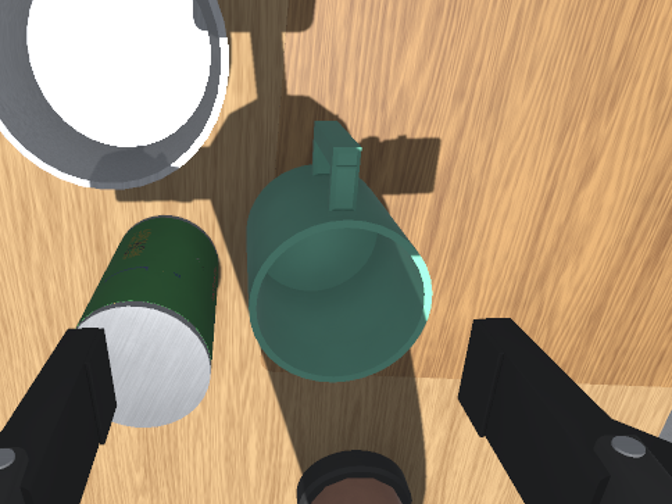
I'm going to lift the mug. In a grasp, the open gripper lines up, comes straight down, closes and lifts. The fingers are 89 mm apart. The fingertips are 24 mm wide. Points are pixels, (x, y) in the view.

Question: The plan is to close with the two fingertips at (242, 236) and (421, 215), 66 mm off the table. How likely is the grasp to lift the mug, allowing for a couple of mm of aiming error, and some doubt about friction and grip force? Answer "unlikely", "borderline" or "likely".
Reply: borderline
